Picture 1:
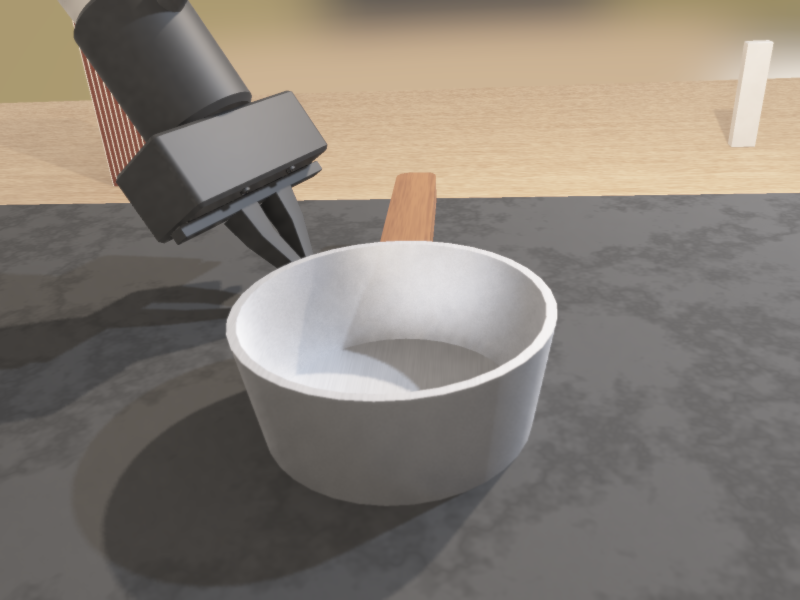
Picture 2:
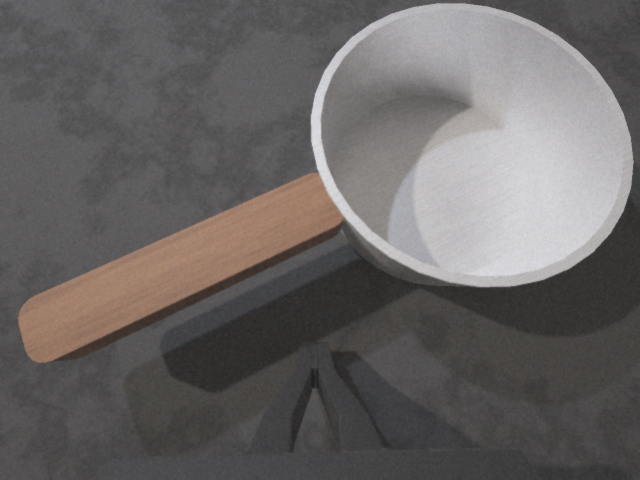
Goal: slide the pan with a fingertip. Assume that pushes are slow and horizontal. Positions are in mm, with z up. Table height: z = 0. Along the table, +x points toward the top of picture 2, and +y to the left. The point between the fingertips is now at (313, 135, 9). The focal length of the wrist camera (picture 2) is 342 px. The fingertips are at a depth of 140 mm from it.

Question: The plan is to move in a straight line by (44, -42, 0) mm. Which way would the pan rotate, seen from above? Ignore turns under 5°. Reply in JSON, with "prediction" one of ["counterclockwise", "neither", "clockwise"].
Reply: {"prediction": "counterclockwise"}

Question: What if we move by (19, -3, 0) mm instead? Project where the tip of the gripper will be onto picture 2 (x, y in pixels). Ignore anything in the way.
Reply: (320, 305)

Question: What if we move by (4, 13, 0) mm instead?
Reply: (283, 343)
